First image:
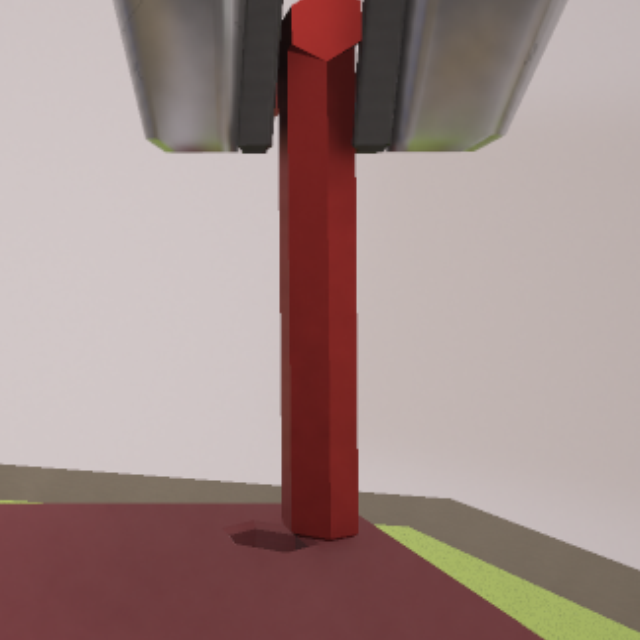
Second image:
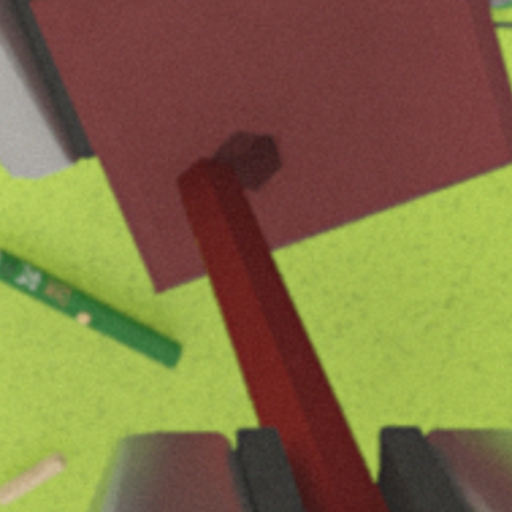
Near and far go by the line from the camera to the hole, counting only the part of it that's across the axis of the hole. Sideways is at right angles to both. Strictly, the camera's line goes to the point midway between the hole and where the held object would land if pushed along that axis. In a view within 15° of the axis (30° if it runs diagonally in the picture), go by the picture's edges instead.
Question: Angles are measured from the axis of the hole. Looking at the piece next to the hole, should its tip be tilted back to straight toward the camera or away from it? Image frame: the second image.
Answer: Its tip should be tilted back away from the camera.
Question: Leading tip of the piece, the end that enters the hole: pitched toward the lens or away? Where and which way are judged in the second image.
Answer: Toward the lens
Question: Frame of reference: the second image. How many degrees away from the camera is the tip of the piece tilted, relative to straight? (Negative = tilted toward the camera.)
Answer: -2°
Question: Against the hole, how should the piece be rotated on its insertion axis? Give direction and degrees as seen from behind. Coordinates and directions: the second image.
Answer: Anticlockwise 6°
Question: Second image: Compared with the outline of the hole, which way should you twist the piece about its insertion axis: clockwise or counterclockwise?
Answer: Twist it counterclockwise.
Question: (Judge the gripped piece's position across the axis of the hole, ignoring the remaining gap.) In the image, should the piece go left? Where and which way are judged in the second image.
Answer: No
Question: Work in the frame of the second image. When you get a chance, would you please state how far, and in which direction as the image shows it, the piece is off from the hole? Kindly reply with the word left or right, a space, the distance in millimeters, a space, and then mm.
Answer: left 3.4 mm
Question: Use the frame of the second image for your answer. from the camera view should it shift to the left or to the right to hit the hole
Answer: to the right
